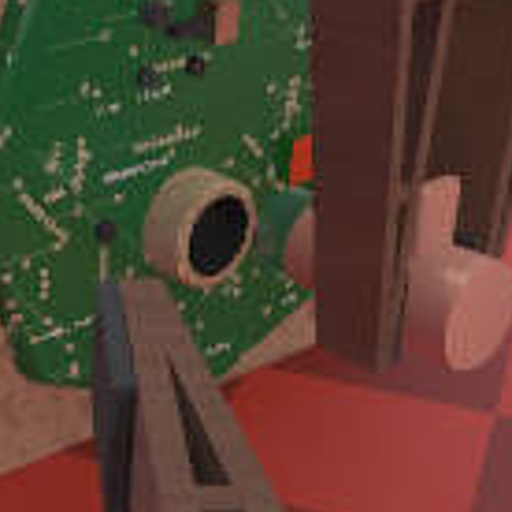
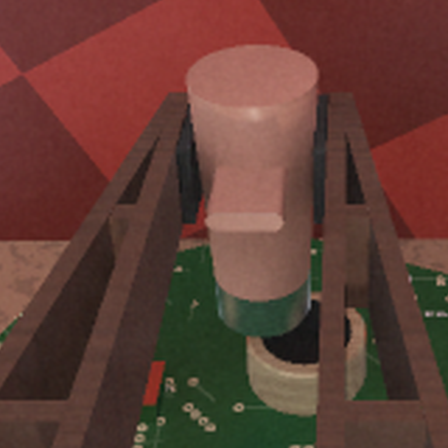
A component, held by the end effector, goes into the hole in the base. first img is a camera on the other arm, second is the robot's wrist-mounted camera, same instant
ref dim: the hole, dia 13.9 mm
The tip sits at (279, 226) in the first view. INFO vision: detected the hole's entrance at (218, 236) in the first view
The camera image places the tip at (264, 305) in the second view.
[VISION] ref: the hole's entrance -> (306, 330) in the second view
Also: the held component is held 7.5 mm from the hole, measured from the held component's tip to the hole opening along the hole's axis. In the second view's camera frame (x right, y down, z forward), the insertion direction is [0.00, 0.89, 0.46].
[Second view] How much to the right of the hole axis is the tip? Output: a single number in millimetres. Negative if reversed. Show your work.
Tip at (264, 305), hole at (306, 330)
Gap along the axis ≈ 7.5 mm
Pushed straight in, it lands at (266, 344)
Its miss has a component of 40.3 px to the left
Scale that way ≈ 6.68 px/mm
Offset = 40.3 / 6.68 = 6.0 mm
So: -6.0
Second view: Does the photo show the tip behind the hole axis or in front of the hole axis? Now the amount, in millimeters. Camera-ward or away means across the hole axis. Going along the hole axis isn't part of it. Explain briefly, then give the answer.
The second view: tip at (264, 305), hole at (306, 330)
The first view: tip at (279, 226), hole at (218, 236)
Let g be the gap along the axis, d the offset away from the second view's camera, and s the offset to the right in the second view
s ≈ -6.0 mm
In the second view it looks 3.7 mm out along the axis: 0.73 g + 0.69 d + 0.02 s = 3.7
In the first view it looks -5.5 mm across the axis (down is positive): 0.82 d + 0.58 s = -5.5
Solving: g = 7.6 mm, d = -2.5 mm
So: 2.5 mm in front
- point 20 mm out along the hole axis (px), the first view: (314, 280)
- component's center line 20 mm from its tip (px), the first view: (380, 271)
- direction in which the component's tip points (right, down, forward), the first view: [-0.62, -0.33, 0.71]
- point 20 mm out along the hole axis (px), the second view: (303, 224)
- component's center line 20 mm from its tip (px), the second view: (258, 192)
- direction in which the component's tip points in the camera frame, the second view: [0.00, 0.89, 0.46]
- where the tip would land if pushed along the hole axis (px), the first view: (244, 210)
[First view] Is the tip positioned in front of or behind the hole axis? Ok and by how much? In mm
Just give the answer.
3.6 mm behind
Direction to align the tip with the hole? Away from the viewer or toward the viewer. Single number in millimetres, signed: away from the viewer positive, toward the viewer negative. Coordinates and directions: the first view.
-3.6
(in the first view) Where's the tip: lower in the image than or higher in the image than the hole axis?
higher
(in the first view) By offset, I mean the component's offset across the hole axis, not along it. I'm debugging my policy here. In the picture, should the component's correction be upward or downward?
Downward
